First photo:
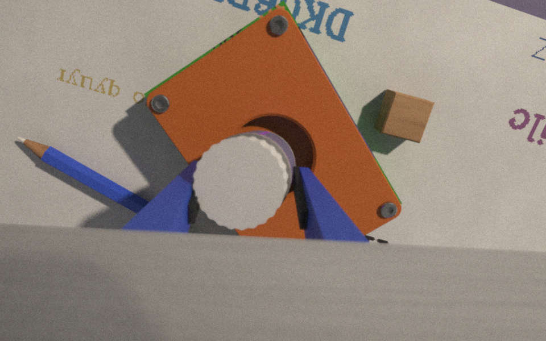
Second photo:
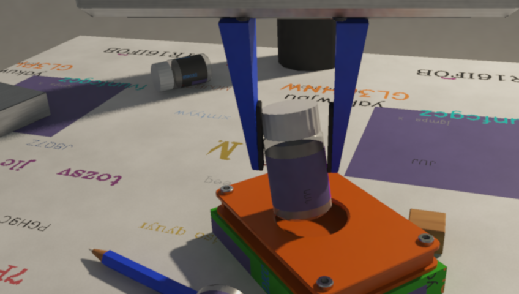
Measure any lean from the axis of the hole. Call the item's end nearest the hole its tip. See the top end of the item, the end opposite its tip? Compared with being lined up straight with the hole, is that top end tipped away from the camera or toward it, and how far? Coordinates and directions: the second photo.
Away from the camera, 9 degrees.
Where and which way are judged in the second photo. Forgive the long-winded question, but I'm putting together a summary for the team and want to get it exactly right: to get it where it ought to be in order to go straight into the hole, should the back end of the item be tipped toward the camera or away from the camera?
Toward
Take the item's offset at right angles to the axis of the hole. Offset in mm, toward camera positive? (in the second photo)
1.9 mm
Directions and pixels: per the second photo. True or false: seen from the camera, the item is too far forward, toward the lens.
True
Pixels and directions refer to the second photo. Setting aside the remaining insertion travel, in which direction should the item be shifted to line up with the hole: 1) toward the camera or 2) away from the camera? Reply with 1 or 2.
2
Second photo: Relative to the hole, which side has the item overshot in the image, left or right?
Left
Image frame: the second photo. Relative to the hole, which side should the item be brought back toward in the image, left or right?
Right
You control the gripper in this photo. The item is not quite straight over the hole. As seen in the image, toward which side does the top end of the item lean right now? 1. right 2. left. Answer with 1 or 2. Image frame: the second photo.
2
